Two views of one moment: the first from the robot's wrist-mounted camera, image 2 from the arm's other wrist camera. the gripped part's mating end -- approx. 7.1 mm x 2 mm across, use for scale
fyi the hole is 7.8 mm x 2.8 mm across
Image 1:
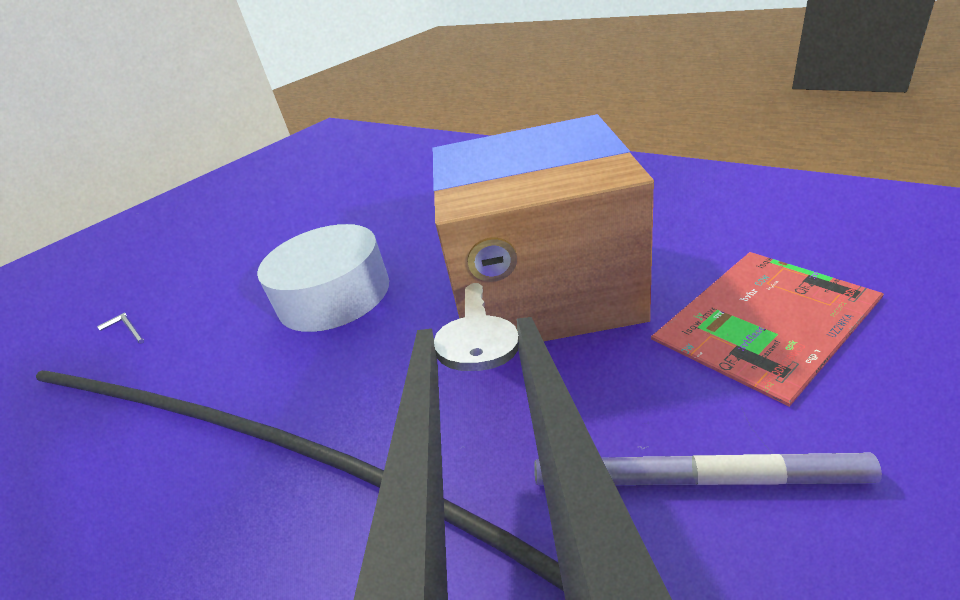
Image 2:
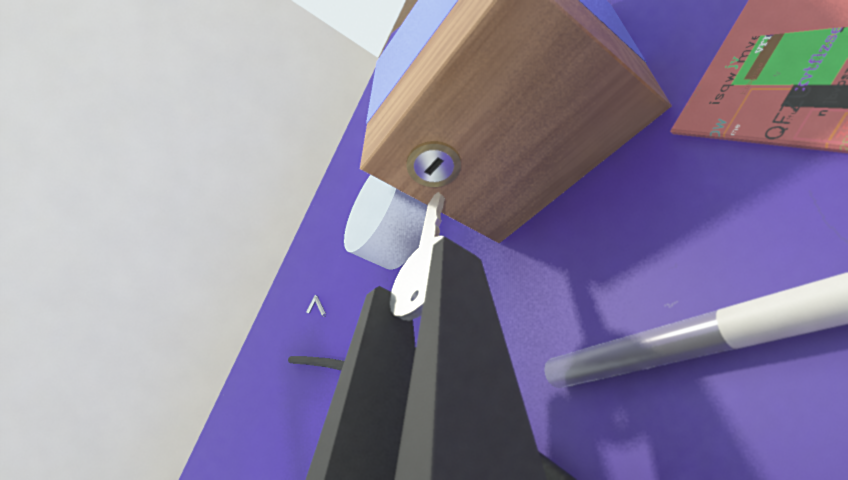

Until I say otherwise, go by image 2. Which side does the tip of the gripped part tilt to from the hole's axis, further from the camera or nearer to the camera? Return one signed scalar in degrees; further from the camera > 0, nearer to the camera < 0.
2.6
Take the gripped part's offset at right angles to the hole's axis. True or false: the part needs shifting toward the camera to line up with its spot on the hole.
True
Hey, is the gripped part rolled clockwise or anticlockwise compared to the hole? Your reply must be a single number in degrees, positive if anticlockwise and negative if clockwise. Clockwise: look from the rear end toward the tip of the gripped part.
-5.2
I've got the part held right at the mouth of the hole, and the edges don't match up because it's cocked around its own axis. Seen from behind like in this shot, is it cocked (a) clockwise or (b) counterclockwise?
a
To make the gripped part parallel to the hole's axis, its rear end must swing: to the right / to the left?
right
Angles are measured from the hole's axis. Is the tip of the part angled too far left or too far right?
Too far right
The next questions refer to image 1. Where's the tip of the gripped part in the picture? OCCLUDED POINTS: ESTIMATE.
(475, 285)
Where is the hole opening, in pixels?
(492, 261)
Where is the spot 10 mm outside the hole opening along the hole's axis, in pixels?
(495, 276)
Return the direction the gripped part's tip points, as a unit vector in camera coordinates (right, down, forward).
[-0.02, -0.49, 0.87]
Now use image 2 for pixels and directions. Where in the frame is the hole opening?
(433, 166)
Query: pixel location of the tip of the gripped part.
(438, 195)
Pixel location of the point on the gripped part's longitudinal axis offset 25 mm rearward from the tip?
(428, 246)
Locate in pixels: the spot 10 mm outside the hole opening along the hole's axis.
(433, 186)
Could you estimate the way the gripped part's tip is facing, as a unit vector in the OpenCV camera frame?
[0.13, -0.70, 0.70]
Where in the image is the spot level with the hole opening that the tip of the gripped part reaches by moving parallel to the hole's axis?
(438, 191)
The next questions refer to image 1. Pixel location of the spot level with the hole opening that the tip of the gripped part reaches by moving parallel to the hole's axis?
(474, 282)
